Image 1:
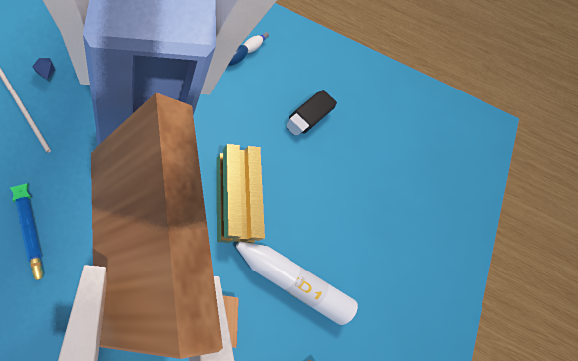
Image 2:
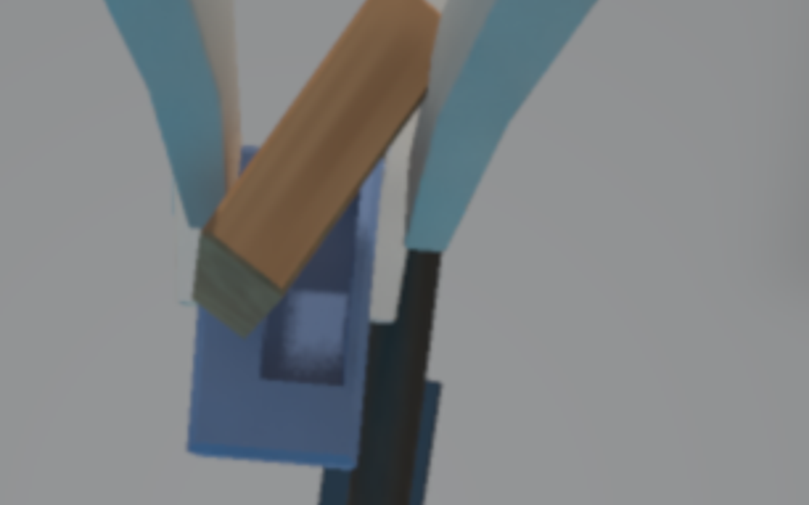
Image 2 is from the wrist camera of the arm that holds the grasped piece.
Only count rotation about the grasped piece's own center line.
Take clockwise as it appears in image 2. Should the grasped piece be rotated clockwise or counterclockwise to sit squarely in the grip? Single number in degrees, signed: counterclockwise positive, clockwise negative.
31.6
